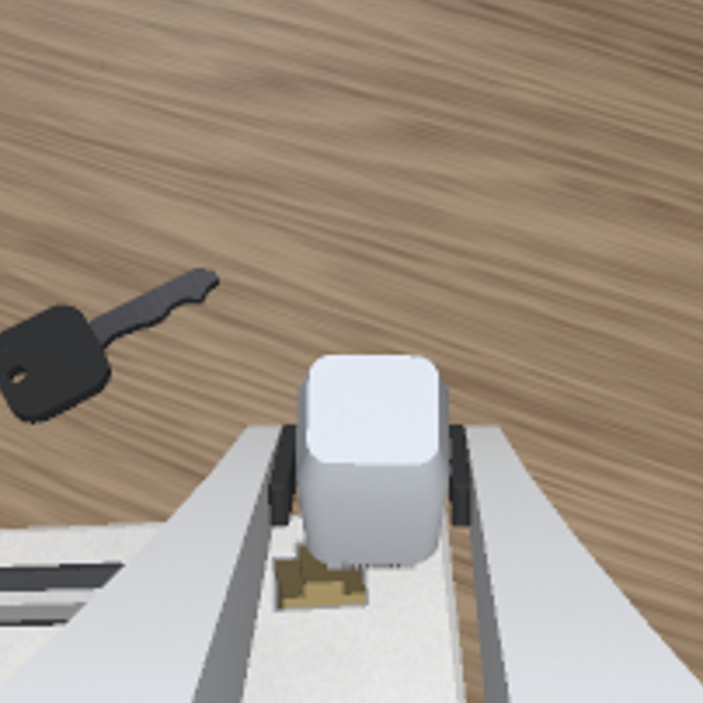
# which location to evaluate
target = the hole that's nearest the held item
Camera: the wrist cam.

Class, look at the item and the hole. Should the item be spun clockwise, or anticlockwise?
anticlockwise
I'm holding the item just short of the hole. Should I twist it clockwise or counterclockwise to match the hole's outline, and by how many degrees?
Counterclockwise, 5 degrees.
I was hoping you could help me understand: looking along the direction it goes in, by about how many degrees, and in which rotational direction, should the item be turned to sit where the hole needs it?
5° counterclockwise
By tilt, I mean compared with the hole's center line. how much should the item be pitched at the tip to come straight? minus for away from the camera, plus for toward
+6°
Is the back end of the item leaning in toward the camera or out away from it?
toward
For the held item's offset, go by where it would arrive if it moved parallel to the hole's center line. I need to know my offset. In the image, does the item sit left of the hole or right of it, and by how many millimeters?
Right of it, 7.5 mm
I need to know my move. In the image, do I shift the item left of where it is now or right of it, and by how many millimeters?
Left of it, 7.5 mm
